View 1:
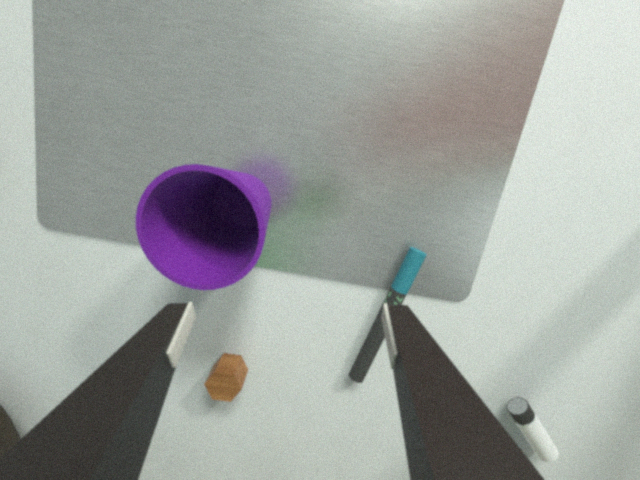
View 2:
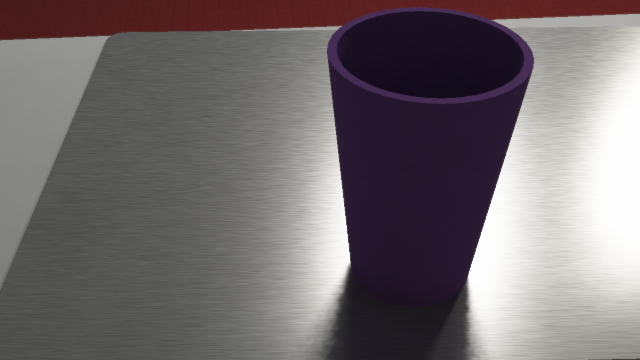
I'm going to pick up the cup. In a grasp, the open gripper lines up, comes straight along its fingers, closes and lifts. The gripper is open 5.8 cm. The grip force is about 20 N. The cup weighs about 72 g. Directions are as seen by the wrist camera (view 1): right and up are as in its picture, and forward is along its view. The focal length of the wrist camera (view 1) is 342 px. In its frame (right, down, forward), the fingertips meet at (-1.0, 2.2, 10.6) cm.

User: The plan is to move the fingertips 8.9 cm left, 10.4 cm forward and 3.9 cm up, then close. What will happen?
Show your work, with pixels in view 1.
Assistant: Open fingertips: (110, 211) and (205, 211)
Their height above the table: 9.4 cm
Way in: clear.
The fingers overlap it by 1.4 cm from their tips.
Width at the pads: 0.6 cm
Once gripped, the pads press on it about 10° from head-on.
Weight: about 72 g
Center of mass: (226, 213)
The pads can hold that.
Answer: It's held firmly, and lifts cleanly.
